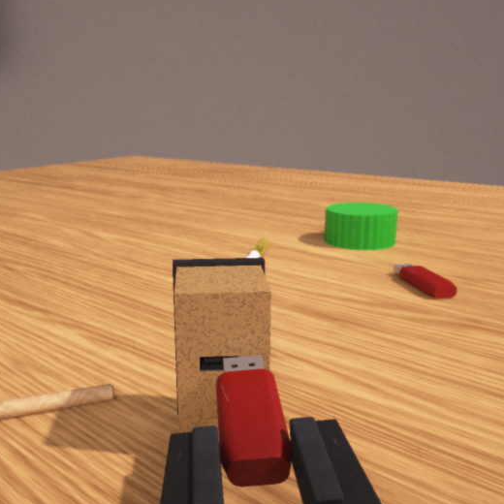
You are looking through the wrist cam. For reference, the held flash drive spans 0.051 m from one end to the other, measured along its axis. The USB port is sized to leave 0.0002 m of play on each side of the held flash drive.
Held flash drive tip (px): (242,362)
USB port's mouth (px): (219,363)
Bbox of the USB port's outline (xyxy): [199, 355, 239, 371]
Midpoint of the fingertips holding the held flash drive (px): (254,444)
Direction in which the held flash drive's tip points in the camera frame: [-0.01, -0.33, 0.94]
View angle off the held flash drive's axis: 29°
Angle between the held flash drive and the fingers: 3°
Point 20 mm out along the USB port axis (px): (222,395)
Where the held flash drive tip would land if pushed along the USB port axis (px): (242,360)
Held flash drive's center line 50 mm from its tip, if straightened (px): (260,460)
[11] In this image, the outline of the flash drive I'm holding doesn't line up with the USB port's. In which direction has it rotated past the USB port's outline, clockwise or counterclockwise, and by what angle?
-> Counterclockwise, 4°.
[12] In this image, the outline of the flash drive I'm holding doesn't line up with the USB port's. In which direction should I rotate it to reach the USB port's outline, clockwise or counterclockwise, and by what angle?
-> Clockwise, 4°.
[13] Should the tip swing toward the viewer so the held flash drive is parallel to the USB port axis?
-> No
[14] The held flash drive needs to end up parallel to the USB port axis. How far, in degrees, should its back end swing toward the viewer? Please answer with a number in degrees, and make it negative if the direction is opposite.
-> 3
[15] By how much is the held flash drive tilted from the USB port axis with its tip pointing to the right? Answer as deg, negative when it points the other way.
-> 1
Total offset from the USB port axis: 7.2 mm
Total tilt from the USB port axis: 3°
